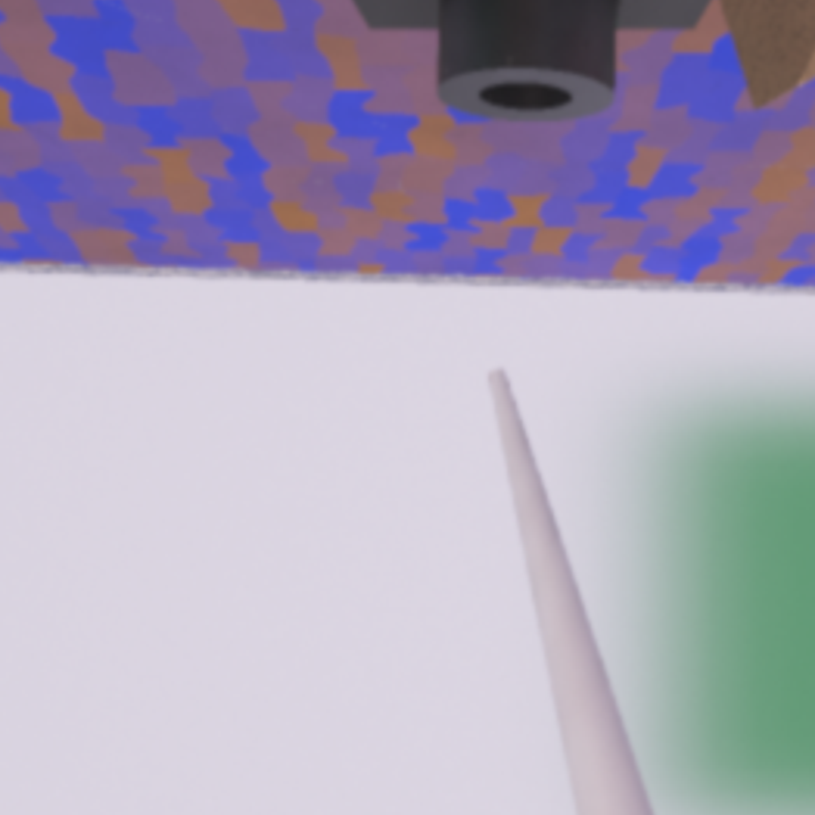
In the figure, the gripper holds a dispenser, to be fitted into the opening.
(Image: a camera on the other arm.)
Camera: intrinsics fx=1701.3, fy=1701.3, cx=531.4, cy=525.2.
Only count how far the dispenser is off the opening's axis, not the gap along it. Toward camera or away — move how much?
3.9 mm away from the camera.
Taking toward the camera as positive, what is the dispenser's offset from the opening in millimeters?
3.9 mm
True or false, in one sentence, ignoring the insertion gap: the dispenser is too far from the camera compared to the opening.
False, it is not too far from the camera.
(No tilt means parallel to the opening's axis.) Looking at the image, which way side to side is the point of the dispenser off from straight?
Left
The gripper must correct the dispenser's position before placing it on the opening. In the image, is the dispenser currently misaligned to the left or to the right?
To the left
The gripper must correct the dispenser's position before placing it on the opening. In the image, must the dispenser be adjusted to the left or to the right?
To the right
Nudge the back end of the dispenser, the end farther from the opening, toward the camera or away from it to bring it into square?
Away from it
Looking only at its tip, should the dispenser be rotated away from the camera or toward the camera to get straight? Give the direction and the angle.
Toward the camera, 13°
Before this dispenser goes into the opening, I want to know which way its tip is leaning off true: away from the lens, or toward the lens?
Away from the lens
